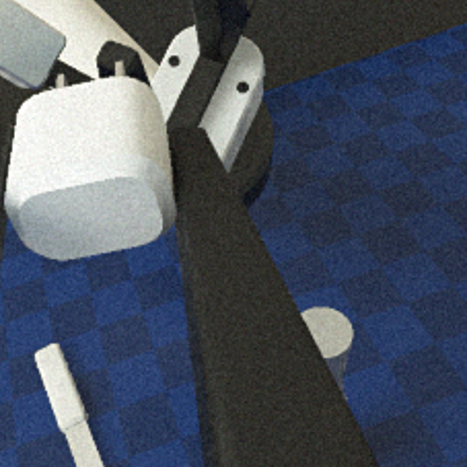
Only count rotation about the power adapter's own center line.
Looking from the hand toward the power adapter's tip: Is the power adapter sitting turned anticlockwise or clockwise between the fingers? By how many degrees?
16.6° anticlockwise
